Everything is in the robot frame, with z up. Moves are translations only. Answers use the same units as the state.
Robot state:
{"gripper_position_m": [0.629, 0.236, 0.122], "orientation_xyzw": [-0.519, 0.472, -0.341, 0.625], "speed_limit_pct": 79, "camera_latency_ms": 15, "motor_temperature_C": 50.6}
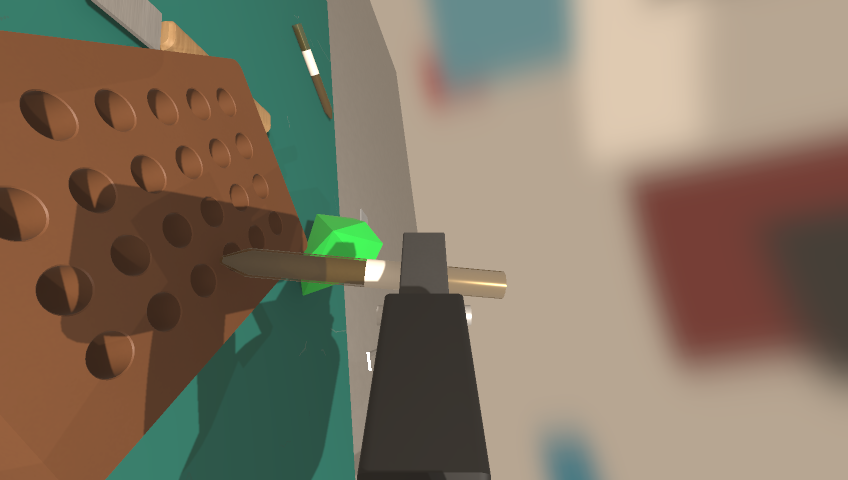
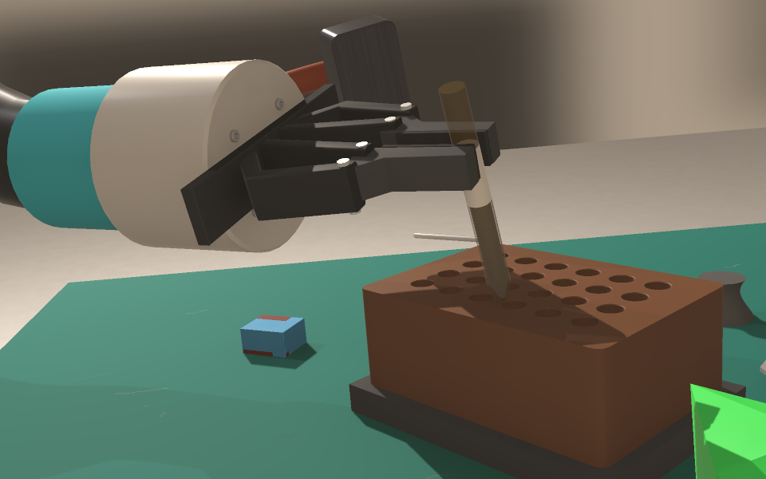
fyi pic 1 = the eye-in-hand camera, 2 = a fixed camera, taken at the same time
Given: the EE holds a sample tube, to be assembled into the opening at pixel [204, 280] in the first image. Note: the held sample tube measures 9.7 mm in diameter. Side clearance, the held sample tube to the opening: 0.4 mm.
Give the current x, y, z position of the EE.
[0.629, 0.236, 0.122]
